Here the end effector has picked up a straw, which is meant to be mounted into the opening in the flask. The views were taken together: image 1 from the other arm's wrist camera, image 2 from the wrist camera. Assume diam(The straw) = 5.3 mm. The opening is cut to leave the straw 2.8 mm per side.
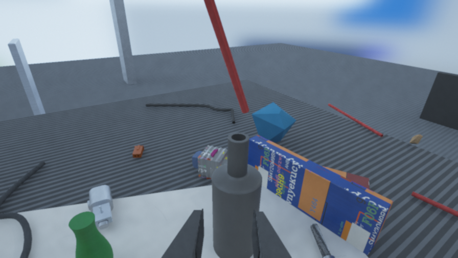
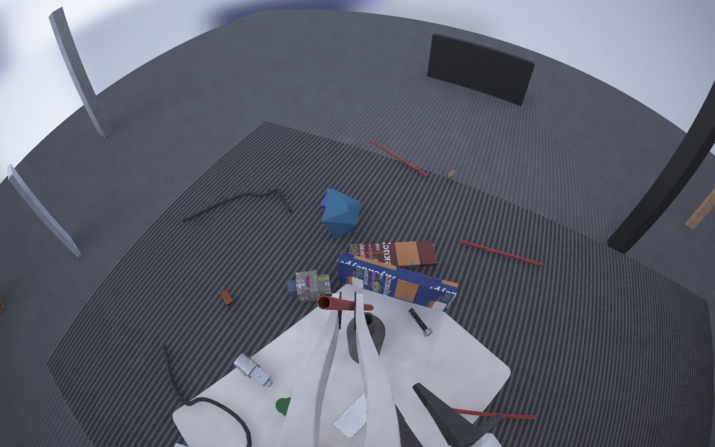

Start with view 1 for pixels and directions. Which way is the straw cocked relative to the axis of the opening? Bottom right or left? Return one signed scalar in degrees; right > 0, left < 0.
17
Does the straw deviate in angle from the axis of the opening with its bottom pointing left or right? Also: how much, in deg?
17 deg right
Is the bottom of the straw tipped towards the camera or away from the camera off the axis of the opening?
Away
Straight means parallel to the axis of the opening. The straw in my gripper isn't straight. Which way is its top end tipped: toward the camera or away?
Toward the camera.
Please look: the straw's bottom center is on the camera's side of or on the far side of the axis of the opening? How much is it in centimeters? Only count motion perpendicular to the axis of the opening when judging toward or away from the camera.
0.2 cm to the far side
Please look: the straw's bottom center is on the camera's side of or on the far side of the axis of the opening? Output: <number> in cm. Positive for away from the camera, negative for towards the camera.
0.2
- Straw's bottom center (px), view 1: (245, 110)
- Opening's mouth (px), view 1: (238, 137)
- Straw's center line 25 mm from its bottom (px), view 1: (235, 80)
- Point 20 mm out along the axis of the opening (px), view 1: (239, 112)
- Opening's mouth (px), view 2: (366, 319)
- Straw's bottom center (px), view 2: (370, 307)
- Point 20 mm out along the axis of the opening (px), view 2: (367, 311)
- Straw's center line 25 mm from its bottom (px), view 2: (367, 307)
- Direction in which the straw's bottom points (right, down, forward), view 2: [0.15, 0.29, 0.94]
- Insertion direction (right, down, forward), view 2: [0.00, 0.62, 0.78]
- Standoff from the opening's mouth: 2.0 cm
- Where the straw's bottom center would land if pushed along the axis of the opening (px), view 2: (369, 315)
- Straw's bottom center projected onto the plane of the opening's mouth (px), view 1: (244, 136)
